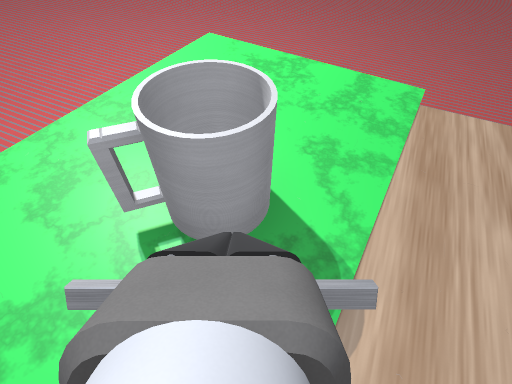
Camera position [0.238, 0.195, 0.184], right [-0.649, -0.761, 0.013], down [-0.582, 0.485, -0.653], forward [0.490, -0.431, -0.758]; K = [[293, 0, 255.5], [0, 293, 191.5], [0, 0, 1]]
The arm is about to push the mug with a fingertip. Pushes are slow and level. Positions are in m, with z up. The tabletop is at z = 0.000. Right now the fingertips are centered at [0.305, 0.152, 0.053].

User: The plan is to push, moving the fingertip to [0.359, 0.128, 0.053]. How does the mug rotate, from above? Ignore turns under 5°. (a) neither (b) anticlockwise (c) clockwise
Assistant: a

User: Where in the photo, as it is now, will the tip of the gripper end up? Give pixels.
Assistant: [209, 164]

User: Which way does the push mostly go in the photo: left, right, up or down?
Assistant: up

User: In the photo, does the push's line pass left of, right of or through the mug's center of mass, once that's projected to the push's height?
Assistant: Through it

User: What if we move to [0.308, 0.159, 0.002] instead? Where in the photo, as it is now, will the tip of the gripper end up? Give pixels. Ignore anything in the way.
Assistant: [224, 287]

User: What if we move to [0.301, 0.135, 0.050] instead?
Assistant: [261, 232]

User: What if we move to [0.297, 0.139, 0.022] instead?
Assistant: [260, 265]

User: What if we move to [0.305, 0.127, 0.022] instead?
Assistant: [266, 245]
